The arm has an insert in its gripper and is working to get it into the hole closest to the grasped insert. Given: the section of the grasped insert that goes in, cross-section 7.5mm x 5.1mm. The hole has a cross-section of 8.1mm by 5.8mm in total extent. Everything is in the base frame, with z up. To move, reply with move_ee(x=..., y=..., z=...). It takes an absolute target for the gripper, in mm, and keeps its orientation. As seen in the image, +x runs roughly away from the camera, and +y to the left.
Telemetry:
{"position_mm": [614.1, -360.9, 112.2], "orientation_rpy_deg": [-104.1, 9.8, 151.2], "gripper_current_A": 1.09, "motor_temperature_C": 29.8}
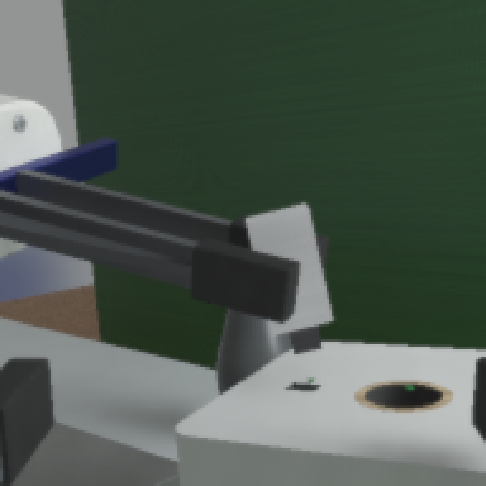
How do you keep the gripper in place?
move_ee(x=614.1, y=-360.9, z=112.2)
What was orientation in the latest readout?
[-104.1, 9.8, 151.2]
